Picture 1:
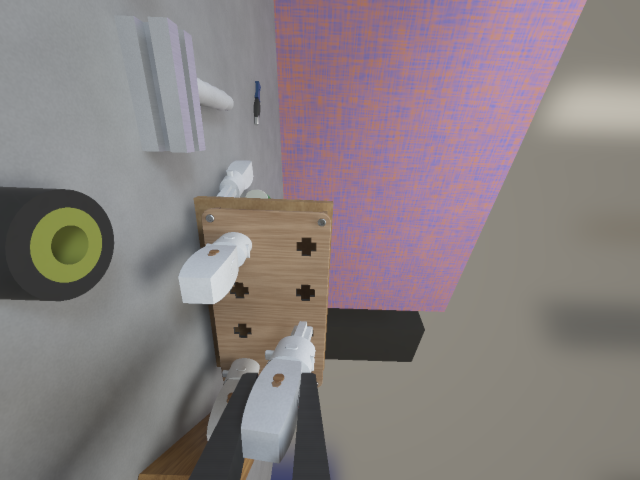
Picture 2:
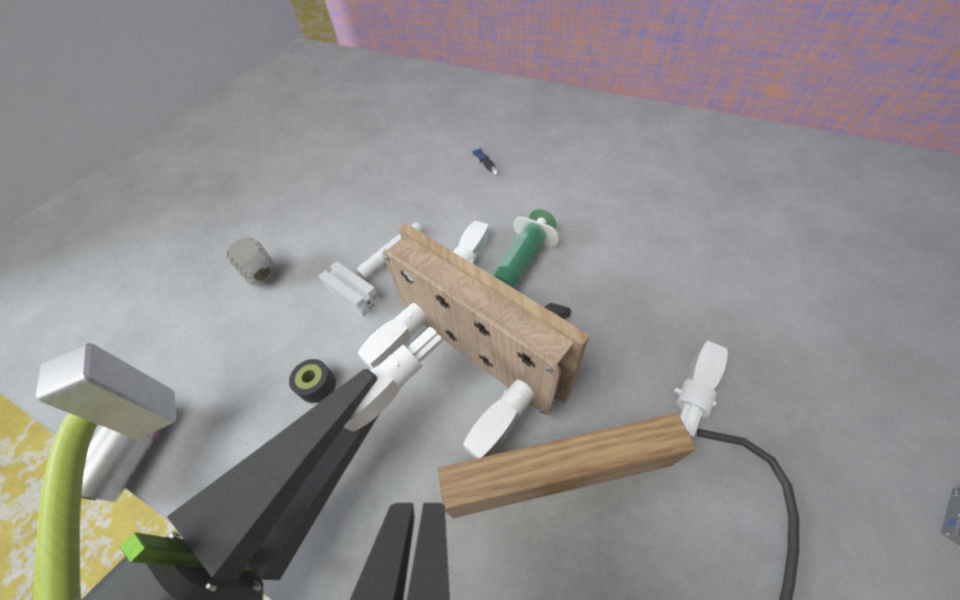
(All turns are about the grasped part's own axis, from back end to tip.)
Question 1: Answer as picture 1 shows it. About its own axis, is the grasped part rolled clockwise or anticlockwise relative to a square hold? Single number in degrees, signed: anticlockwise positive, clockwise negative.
-1
